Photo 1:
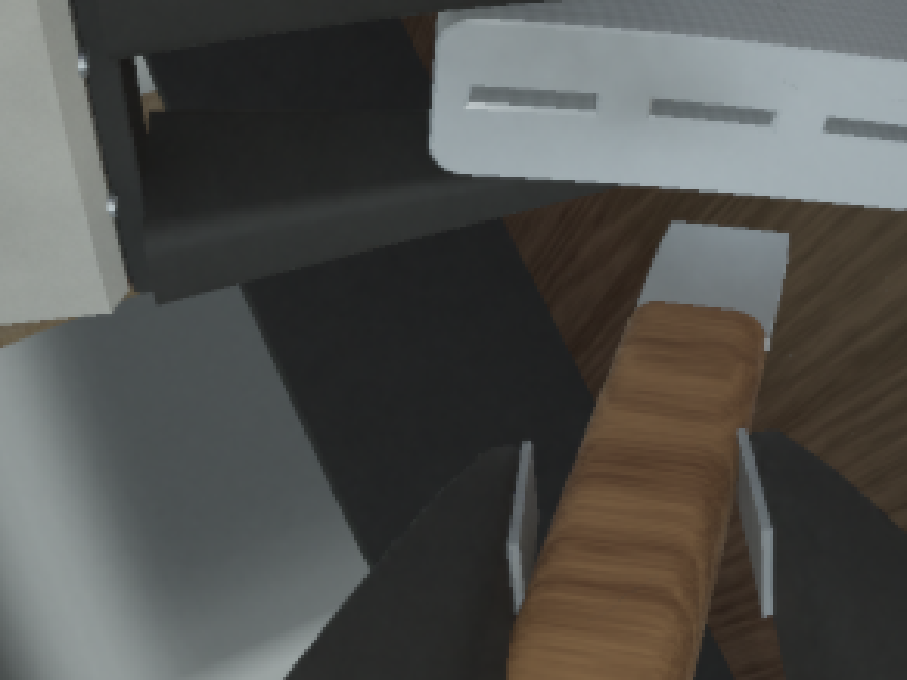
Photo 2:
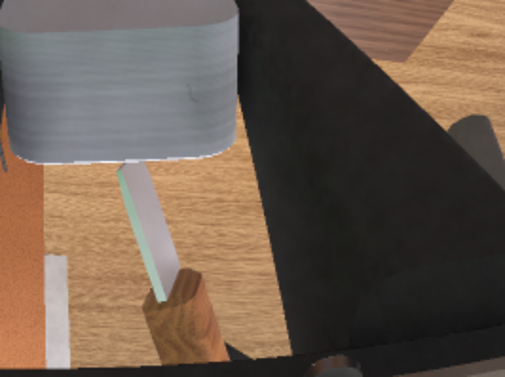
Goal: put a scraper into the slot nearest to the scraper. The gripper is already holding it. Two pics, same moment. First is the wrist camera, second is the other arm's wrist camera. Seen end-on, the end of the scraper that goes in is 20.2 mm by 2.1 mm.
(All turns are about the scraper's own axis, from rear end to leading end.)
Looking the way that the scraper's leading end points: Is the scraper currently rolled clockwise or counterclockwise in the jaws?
clockwise
